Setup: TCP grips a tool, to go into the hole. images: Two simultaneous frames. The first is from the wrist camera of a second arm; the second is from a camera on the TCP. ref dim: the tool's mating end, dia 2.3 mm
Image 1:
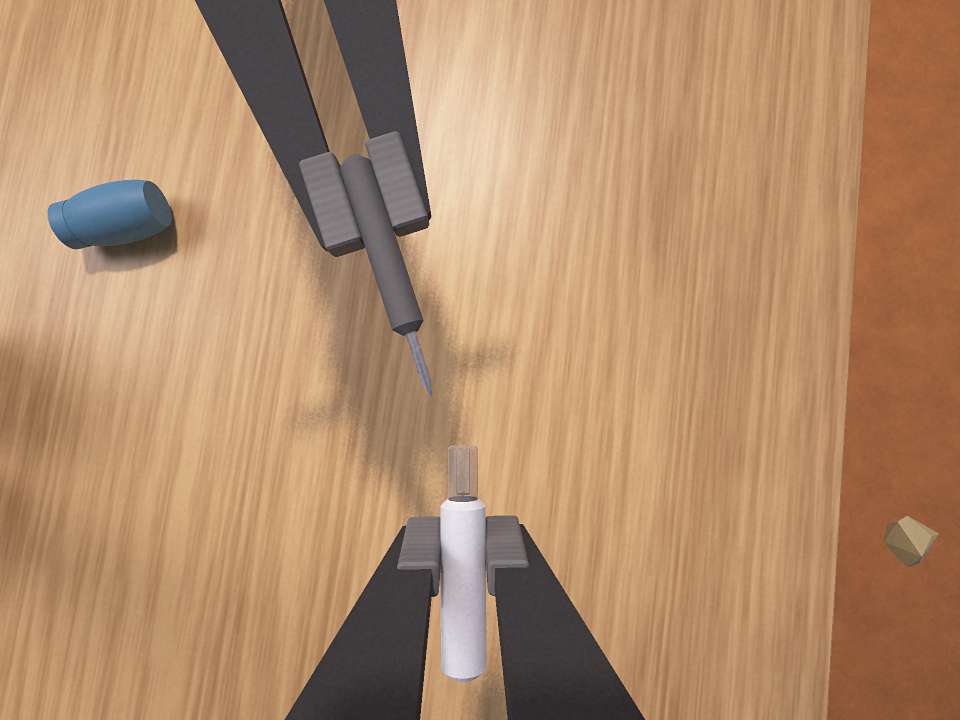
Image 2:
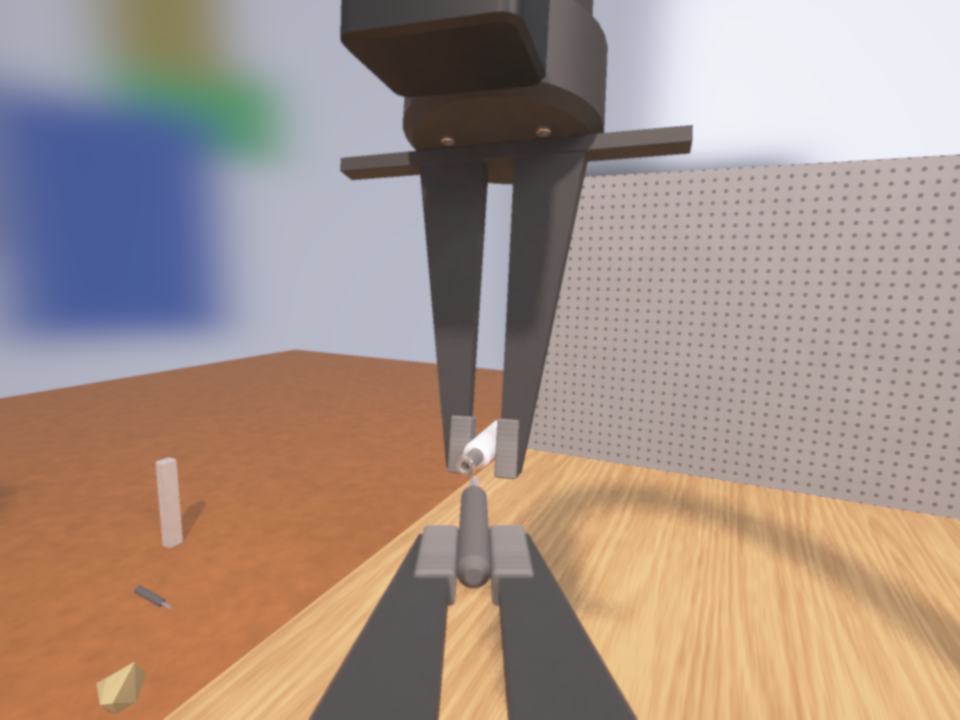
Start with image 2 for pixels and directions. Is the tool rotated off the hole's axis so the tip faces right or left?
Left
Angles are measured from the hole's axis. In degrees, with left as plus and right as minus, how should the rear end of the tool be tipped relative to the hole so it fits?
+18°
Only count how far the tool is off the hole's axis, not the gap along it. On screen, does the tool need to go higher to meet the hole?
No
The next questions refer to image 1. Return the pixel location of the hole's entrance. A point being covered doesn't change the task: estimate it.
[462, 446]
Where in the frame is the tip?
[431, 396]
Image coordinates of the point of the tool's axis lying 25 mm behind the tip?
[393, 282]
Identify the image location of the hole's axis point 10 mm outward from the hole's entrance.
[462, 397]
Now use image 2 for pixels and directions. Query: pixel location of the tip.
[473, 476]
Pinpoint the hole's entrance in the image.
[464, 466]
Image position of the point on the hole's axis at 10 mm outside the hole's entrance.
[453, 477]
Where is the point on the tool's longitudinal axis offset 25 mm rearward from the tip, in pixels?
[473, 513]
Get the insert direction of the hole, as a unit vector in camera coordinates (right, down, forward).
[0.30, -0.12, 0.95]
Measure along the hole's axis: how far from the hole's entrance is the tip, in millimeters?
10 mm
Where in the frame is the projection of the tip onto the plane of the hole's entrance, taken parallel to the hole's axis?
[484, 465]
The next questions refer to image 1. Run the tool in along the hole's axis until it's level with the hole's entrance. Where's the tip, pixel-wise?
[431, 446]
